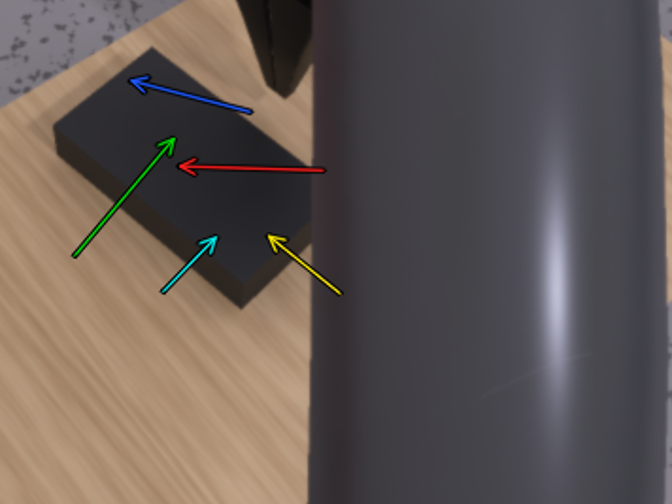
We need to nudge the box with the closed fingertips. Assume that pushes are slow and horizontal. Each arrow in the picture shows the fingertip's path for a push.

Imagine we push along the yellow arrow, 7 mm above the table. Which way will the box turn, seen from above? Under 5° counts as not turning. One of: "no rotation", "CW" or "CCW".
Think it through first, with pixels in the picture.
The push goes from (340, 293) to (269, 236).
In the picture, it goes mostly left.
The center of mass is at (194, 172). Projected to the push's height, it's at (194, 178).
The push's line passes through the center of mass.
Pushing left, through the center of mass, slides it with almost no turn.
Answer: no rotation
